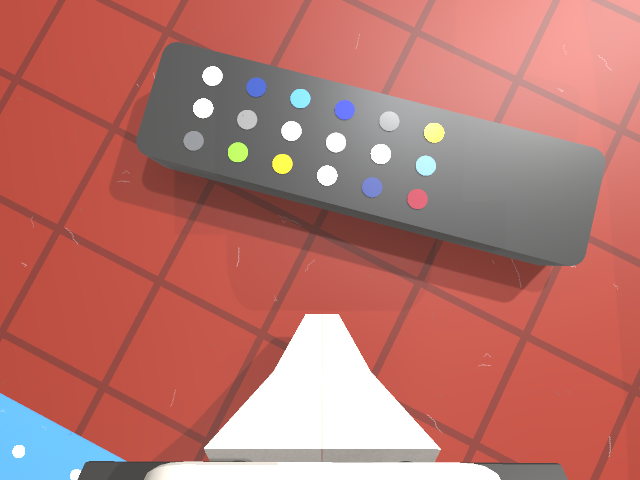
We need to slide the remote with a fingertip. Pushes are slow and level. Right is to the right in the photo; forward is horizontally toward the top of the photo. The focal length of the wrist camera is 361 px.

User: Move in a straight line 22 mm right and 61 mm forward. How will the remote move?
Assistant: It slides, and turns counterclockwise by about 15° (seen from above).
